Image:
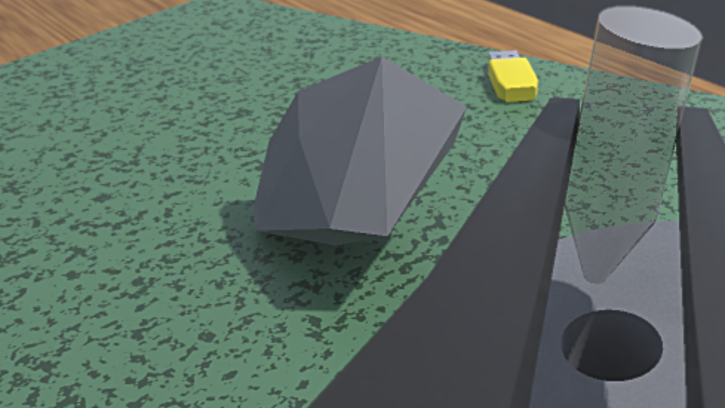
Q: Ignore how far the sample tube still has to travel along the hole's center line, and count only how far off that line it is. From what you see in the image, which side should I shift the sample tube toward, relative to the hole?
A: The right
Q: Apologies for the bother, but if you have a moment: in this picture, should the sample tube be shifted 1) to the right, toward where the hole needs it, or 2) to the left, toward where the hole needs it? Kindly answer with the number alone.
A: 1
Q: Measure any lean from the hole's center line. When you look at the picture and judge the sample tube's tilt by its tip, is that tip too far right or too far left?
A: The tip is too far left.
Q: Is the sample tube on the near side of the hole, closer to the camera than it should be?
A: No
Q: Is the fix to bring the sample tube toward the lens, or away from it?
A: Toward the lens, 13.0 mm.
